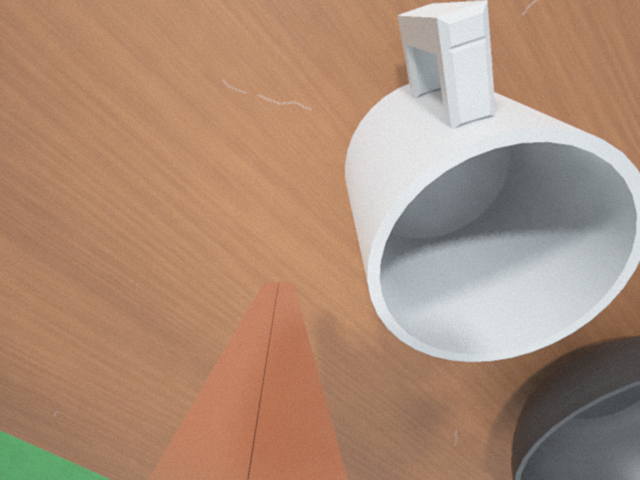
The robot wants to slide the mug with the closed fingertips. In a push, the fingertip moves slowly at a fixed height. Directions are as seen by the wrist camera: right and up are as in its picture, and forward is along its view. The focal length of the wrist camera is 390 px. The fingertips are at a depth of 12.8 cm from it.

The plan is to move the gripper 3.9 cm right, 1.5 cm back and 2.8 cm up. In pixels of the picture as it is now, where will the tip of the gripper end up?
[408, 201]

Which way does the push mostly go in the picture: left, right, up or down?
right

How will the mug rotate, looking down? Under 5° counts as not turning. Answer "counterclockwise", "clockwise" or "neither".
clockwise
